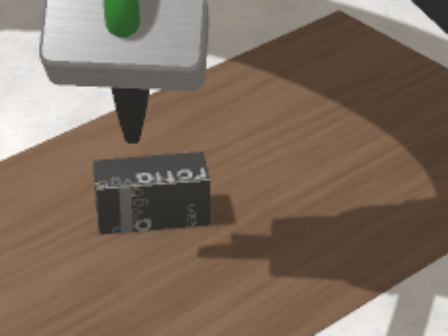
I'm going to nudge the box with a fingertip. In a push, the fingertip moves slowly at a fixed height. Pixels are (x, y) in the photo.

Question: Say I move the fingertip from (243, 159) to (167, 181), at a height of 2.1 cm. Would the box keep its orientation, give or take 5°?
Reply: Yes.
